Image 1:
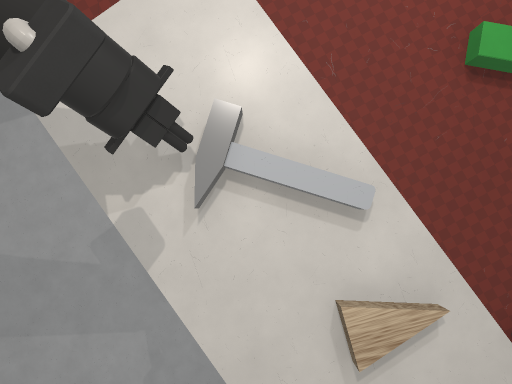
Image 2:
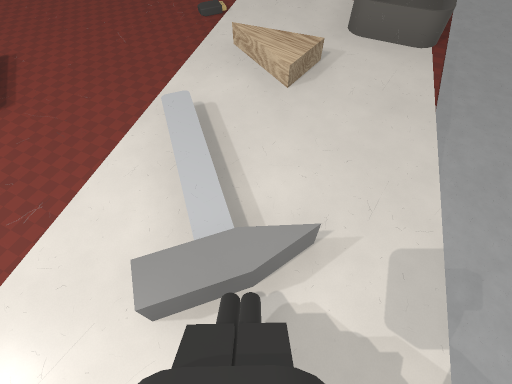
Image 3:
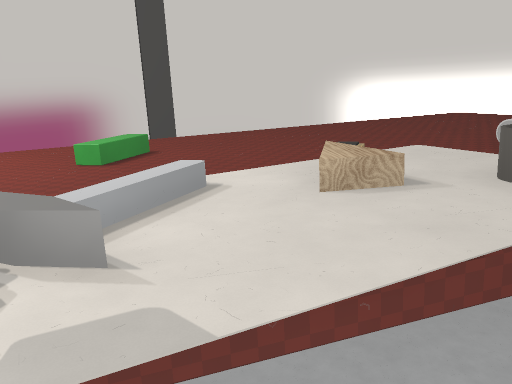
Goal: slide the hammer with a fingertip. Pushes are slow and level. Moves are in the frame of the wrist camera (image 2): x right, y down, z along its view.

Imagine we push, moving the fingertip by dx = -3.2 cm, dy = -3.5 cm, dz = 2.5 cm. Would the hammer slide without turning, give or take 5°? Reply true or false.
false
